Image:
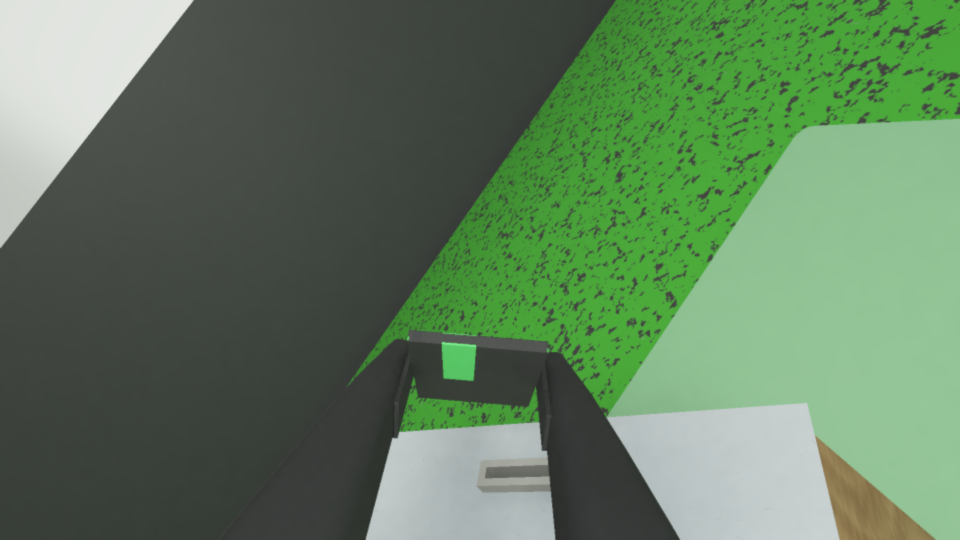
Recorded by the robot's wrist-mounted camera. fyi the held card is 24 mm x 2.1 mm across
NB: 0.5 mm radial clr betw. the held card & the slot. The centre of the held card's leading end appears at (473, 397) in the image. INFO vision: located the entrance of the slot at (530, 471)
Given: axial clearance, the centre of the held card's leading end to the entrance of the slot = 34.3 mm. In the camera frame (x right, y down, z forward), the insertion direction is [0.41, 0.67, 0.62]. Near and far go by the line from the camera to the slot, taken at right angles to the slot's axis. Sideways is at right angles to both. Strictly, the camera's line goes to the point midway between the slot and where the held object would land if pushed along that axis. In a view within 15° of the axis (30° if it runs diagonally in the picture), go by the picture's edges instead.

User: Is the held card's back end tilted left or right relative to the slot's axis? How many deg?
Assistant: 11.8° right
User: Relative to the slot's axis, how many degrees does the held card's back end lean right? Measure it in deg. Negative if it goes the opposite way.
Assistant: +11.8
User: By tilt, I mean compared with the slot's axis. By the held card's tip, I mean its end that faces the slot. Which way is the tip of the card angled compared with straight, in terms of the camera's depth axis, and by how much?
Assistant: Away from the camera, 29.4°
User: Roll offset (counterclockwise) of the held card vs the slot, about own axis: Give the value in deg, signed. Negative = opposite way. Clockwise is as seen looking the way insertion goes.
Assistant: +2.8
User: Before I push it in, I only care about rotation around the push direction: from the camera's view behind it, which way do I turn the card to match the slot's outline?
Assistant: Clockwise
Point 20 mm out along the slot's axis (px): (499, 431)
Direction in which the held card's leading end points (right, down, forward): [-0.03, 0.49, 0.87]
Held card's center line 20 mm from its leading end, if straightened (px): (430, 343)
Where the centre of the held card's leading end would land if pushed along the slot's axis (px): (530, 470)
